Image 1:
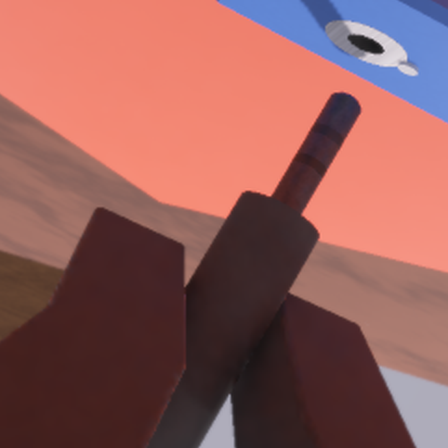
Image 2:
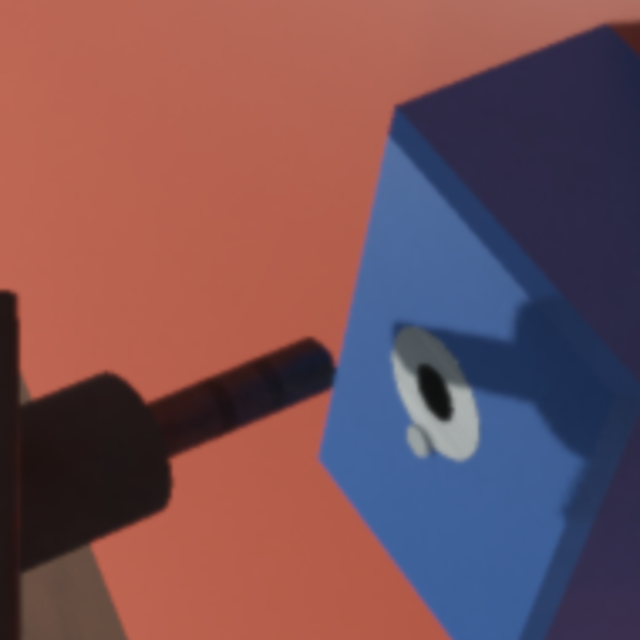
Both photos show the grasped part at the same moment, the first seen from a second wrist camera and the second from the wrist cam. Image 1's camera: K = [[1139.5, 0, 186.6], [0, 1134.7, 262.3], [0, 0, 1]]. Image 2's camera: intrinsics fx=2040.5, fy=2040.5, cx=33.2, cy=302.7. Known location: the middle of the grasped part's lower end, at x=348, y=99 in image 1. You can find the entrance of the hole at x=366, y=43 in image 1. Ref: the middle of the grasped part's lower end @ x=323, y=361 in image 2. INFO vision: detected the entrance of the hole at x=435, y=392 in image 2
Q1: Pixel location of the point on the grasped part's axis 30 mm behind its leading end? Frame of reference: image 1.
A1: x=197, y=357
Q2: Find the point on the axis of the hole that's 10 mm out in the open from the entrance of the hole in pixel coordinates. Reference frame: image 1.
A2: x=323, y=137
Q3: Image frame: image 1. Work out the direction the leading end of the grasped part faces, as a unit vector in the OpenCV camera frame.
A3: [0.50, -0.84, 0.21]
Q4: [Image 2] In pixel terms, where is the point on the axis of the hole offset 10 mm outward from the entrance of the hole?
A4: x=289, y=458
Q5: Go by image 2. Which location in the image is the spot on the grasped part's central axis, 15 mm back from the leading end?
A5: x=114, y=449
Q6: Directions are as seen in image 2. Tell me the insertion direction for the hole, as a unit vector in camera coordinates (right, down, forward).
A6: [0.88, -0.36, 0.30]
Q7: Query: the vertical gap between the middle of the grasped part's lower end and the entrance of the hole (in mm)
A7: 3.5 mm
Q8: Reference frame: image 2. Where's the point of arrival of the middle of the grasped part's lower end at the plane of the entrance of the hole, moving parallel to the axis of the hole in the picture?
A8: x=372, y=340
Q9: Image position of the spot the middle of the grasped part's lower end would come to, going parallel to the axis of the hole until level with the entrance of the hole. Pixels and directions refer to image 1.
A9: x=362, y=68
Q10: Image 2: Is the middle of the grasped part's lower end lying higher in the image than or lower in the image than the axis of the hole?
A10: higher
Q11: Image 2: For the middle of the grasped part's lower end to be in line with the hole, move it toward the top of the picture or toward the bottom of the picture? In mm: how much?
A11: down, 4.3 mm
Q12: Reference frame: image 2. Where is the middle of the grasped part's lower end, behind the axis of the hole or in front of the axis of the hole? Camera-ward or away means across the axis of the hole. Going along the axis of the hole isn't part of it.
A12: behind
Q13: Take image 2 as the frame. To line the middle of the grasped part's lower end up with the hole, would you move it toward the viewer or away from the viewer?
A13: toward
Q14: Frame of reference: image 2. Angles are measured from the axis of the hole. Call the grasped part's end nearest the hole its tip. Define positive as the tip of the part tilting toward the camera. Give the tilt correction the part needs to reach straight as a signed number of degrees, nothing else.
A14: 7
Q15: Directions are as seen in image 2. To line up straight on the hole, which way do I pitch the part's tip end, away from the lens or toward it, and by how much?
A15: Toward the lens, 7°
